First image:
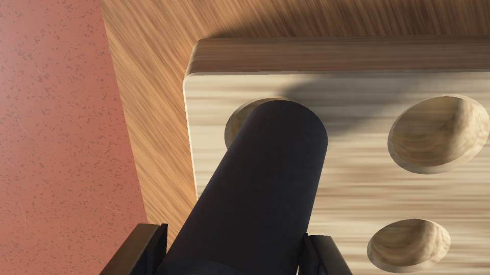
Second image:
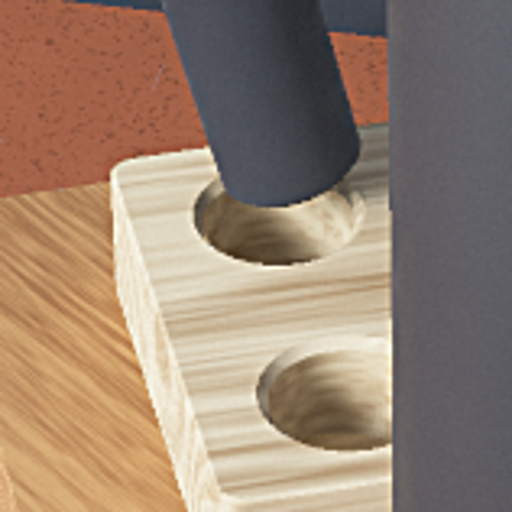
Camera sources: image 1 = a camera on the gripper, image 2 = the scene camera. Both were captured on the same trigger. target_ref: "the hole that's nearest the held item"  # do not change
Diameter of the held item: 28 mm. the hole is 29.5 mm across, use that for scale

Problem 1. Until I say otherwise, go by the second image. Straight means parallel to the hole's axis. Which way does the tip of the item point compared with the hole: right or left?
Right
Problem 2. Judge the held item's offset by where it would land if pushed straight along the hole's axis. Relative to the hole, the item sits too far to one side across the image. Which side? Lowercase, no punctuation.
right
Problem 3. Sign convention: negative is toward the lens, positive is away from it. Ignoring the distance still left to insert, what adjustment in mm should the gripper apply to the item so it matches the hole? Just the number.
-5.8
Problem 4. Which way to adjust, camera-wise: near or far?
Near.
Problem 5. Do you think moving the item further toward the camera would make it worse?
No
